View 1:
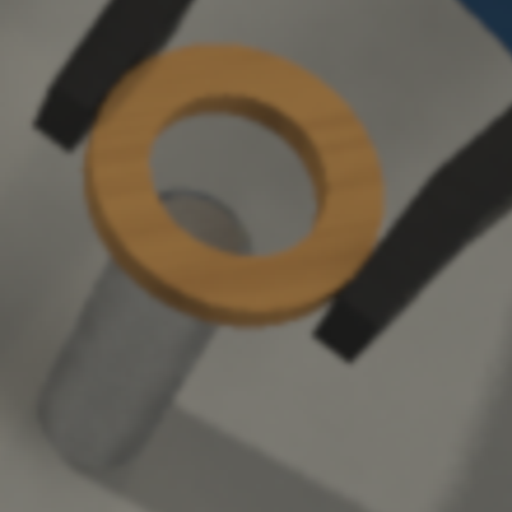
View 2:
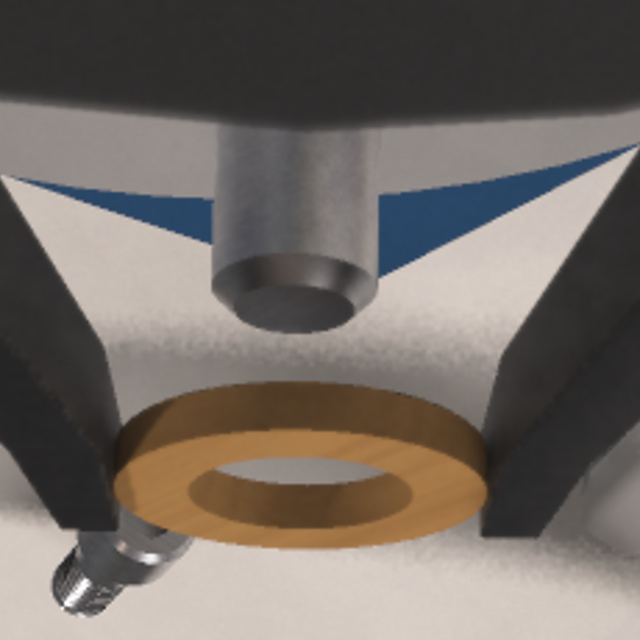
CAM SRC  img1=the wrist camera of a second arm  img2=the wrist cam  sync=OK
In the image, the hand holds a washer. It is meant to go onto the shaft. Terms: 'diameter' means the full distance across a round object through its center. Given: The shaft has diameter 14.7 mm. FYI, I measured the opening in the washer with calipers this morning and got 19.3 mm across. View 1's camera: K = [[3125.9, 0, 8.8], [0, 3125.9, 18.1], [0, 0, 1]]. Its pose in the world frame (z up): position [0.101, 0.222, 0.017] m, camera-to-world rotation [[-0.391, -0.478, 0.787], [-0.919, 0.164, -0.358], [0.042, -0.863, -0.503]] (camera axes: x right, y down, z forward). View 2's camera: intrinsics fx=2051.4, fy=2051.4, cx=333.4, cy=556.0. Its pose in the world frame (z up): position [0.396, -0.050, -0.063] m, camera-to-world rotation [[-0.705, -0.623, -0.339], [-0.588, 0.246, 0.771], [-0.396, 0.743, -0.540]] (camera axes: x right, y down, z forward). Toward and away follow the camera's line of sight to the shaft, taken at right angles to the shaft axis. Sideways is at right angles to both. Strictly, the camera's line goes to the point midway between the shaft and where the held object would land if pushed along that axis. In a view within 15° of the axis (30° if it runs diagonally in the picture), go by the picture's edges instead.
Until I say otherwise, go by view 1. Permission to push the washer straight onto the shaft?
Yes. It's lined up and straight, so guide it straight on.
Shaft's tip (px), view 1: (193, 239)
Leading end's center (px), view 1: (228, 193)
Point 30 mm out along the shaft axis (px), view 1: (269, 104)
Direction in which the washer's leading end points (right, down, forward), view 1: [-0.21, 0.52, 0.83]
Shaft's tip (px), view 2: (294, 310)
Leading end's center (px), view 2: (301, 448)
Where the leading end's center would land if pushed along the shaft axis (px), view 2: (303, 312)
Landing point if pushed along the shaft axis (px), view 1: (197, 247)
